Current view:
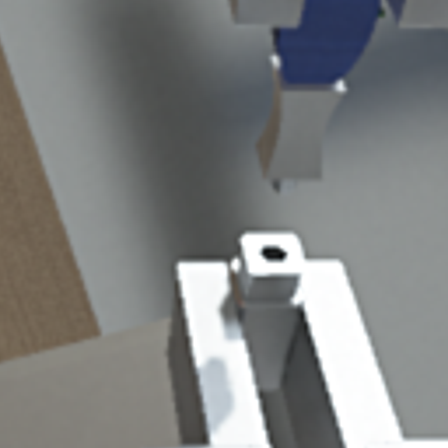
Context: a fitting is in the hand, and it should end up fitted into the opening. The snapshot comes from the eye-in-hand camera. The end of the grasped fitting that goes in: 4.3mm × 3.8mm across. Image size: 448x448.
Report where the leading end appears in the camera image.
(282, 188)
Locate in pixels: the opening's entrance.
(273, 253)
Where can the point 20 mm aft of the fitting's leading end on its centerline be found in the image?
(305, 85)
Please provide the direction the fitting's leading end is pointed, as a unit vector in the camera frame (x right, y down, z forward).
[-0.02, 0.75, 0.66]
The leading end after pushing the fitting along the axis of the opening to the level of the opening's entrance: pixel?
(271, 239)
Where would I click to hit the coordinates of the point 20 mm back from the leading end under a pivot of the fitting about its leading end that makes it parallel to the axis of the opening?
(305, 85)
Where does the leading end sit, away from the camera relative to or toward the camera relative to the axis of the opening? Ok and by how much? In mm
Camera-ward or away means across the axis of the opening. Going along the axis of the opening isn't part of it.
Away, 3.1 mm
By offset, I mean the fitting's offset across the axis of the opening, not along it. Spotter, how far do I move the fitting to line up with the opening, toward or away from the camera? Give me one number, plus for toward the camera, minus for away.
+3.1 mm
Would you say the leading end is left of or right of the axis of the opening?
Left
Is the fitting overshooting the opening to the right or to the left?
left
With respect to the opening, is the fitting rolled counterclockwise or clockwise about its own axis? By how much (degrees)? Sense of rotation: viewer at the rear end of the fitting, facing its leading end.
Can't tell exactly from this view: somewhere between 22° clockwise and 21° counterclockwise. A closer look or another angle would help.
